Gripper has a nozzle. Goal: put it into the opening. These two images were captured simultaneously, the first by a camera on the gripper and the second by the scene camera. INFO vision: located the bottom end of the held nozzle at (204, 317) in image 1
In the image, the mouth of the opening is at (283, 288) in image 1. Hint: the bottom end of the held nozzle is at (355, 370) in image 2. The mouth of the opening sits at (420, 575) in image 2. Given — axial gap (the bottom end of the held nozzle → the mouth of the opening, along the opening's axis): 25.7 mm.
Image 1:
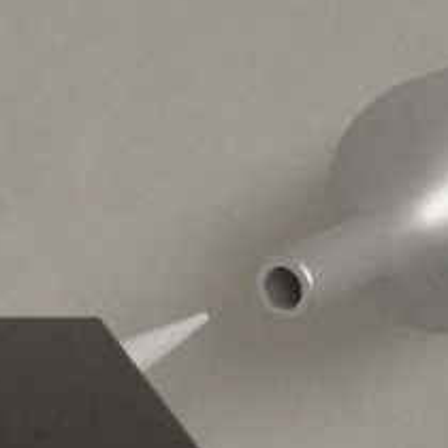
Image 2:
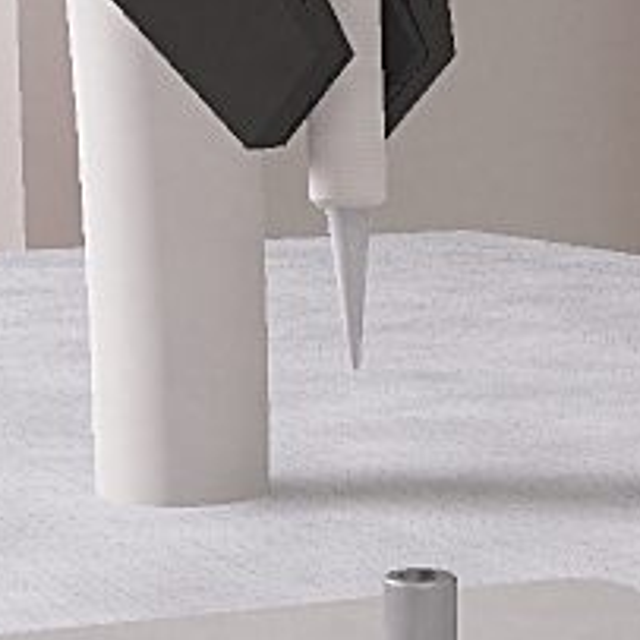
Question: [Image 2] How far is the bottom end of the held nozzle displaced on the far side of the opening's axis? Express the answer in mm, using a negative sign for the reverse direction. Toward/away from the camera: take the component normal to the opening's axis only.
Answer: 1

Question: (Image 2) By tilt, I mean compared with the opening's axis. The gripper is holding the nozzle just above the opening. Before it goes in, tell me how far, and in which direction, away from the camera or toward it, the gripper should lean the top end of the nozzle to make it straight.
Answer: 3 degrees, toward the camera

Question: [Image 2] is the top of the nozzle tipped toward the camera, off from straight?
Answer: no

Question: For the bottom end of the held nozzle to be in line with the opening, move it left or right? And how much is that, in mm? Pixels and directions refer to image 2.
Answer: 8 mm right

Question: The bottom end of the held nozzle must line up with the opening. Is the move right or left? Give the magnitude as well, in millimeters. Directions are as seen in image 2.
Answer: 8 mm right

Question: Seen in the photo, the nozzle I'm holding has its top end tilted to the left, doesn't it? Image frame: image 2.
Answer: Yes

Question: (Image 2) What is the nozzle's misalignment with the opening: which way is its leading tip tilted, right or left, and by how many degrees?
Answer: Right, 2 degrees
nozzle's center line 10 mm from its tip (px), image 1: (154, 345)
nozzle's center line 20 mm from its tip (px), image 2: (348, 207)
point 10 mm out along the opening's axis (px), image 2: (420, 497)
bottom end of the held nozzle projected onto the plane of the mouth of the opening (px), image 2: (355, 573)
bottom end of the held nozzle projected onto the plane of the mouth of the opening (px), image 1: (324, 258)
